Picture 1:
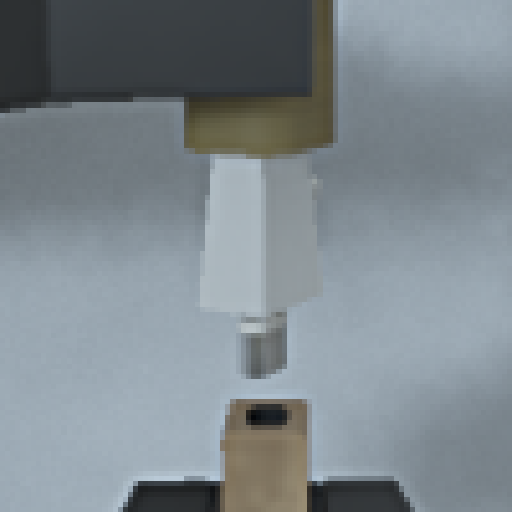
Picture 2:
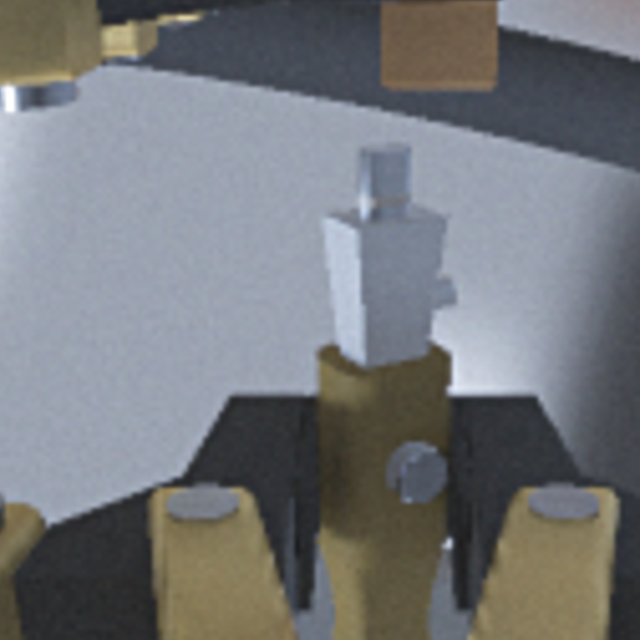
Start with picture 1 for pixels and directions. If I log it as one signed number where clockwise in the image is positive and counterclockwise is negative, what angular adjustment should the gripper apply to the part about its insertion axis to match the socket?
-31°

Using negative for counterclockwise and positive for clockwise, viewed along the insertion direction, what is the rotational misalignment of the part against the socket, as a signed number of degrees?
+31°

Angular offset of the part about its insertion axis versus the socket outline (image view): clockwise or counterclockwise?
clockwise

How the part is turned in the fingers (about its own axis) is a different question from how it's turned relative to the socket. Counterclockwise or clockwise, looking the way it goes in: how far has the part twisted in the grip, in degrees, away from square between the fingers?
clockwise, 31 degrees

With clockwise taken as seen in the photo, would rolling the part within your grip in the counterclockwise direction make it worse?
No

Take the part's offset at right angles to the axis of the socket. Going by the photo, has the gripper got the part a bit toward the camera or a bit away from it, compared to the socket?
A bit toward the camera, 3.6 mm.

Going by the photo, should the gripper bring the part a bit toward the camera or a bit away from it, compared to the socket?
A bit away from the camera, 3.6 mm.

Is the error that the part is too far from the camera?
No
